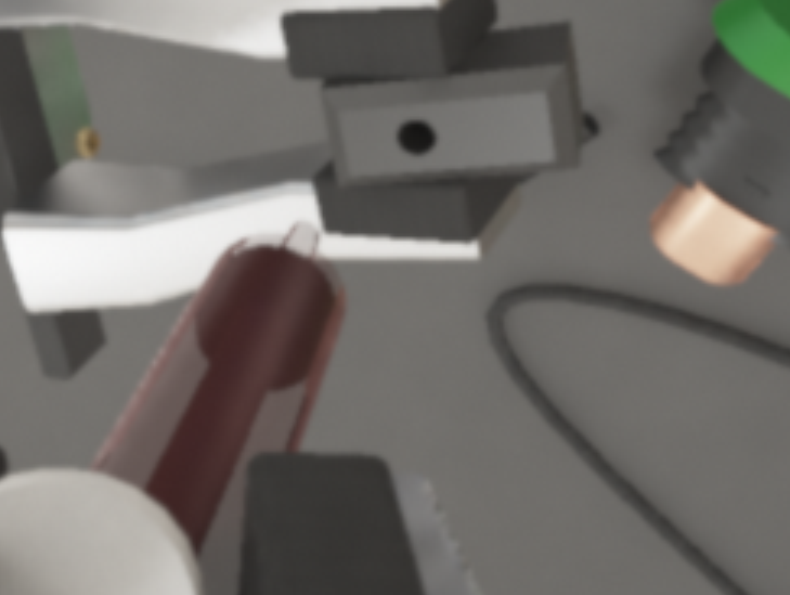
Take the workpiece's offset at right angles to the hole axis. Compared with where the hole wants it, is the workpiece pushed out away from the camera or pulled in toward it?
Pushed out

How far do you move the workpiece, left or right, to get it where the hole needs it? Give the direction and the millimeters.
7.5 mm right

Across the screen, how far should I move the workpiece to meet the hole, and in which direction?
7.5 mm to the right

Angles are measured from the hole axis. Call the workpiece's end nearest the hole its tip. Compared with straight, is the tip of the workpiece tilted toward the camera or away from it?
The tip is tilted 8° away from the camera.

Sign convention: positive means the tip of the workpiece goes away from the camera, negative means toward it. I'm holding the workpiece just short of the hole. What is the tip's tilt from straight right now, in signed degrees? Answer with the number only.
8
